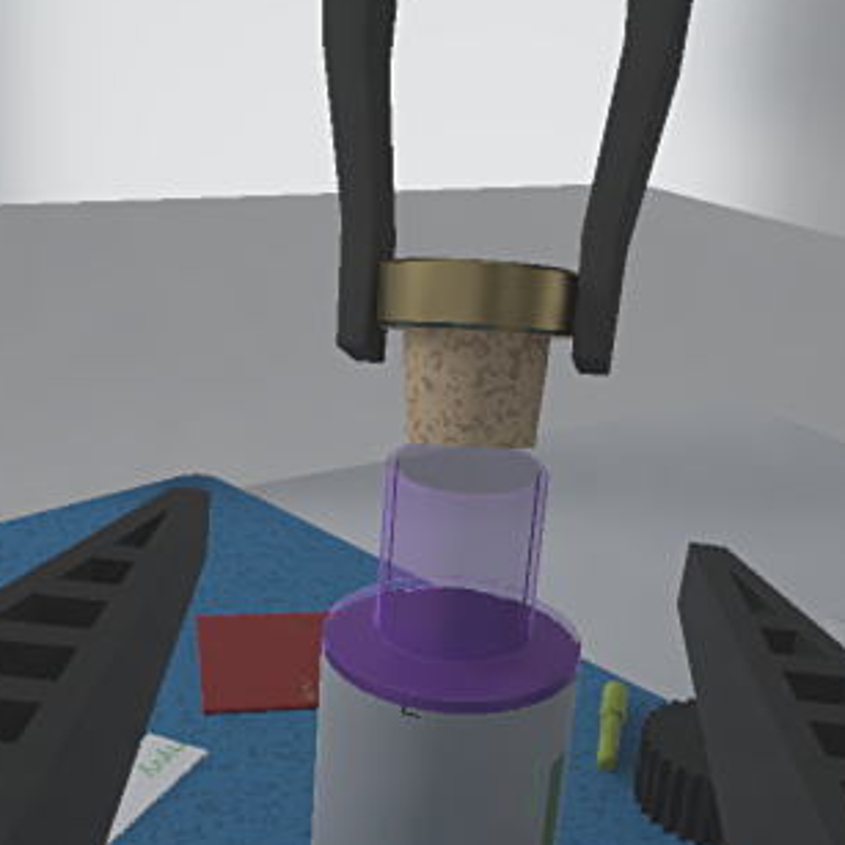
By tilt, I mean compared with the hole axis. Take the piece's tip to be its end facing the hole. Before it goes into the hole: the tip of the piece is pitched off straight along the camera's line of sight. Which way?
Toward the lens
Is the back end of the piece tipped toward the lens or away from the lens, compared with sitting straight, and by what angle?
Away from the lens, 18°
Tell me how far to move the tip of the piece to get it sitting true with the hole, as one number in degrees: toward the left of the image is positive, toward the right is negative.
2°
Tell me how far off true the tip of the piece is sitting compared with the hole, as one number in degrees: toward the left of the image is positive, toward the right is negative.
-2°
